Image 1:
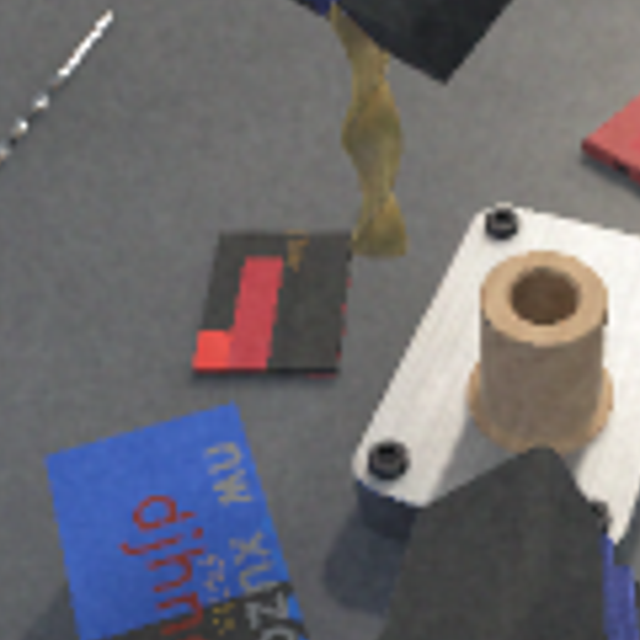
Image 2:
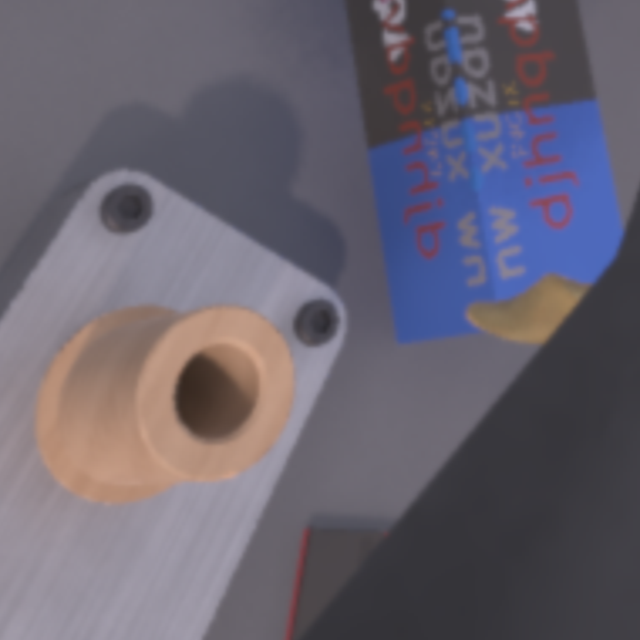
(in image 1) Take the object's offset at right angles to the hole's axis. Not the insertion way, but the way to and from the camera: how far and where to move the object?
8.7 mm farther from the camera
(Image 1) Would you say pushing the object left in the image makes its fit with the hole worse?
Yes
